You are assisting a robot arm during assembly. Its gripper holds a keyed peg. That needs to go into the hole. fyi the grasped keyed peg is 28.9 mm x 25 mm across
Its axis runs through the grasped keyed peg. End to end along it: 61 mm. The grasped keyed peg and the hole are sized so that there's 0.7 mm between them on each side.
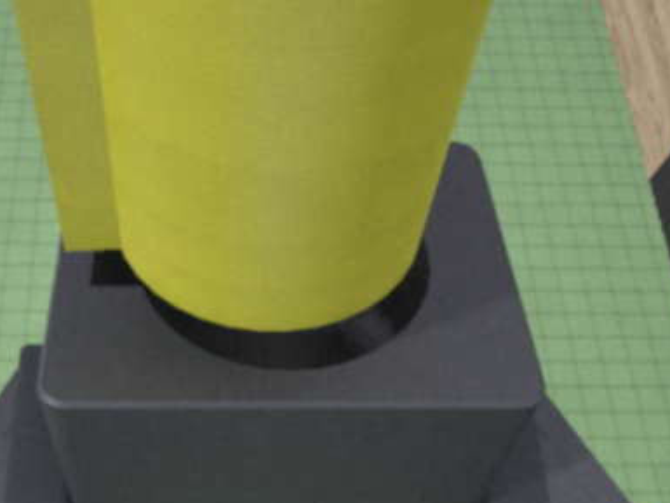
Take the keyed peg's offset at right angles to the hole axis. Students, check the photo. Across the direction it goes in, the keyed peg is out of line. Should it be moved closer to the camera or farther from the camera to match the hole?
Farther

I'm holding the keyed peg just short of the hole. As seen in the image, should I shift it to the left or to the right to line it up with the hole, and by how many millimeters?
To the right, 2 mm

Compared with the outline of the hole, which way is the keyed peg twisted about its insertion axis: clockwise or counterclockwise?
It's twisted counterclockwise.
